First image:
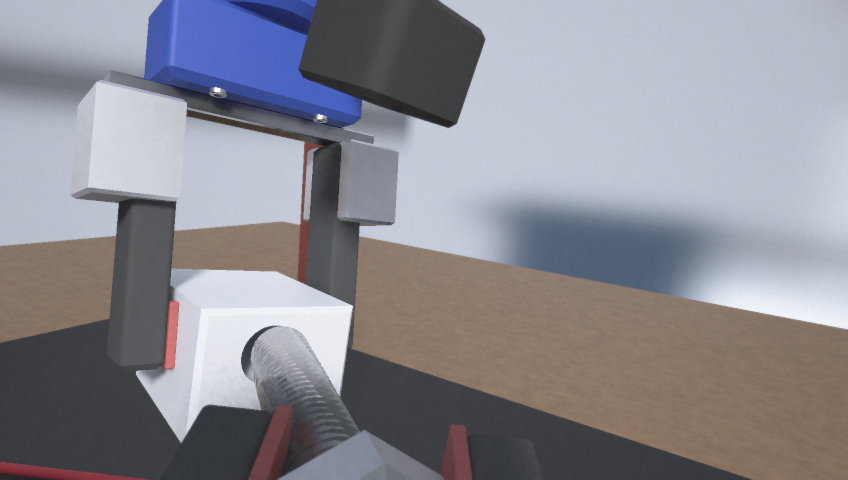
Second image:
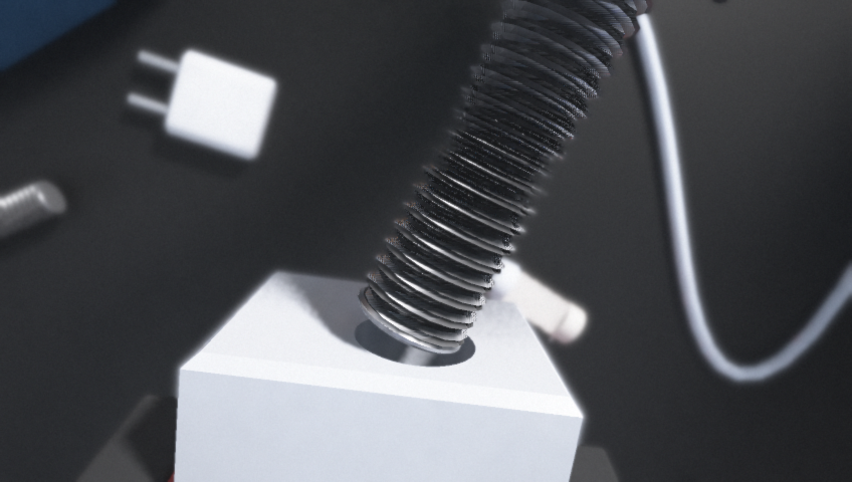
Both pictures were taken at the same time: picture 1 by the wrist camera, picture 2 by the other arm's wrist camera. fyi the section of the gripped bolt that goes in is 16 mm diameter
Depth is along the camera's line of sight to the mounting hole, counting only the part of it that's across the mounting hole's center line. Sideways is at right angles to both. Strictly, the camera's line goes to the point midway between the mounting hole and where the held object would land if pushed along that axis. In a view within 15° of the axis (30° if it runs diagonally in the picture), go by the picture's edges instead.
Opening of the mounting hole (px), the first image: (270, 354)
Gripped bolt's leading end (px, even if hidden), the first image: (280, 352)
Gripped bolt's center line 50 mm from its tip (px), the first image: (311, 433)
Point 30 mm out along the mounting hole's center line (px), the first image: (324, 394)
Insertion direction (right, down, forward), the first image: [-0.65, -0.15, 0.75]
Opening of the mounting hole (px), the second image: (415, 338)
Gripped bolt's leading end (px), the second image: (408, 321)
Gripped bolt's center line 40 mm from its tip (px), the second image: (557, 40)
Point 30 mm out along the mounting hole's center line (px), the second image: (448, 117)
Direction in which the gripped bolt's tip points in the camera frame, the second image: [-0.45, 0.87, 0.20]
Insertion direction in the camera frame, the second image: [-0.14, 0.97, 0.21]
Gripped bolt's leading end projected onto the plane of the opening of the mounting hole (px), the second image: (405, 340)
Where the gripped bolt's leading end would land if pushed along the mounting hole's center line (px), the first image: (275, 349)
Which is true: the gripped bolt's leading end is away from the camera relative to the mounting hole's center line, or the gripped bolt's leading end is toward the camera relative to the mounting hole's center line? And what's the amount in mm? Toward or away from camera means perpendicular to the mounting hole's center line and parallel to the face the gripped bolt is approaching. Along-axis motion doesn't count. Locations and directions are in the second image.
Toward, 1.4 mm
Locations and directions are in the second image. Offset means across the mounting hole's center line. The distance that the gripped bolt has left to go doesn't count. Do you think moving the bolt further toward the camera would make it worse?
Yes
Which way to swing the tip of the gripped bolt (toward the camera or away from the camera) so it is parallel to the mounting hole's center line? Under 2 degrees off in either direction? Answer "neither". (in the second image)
neither
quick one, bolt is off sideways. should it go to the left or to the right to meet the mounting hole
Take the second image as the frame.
to the right
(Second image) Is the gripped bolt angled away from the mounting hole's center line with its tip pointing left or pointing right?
Left
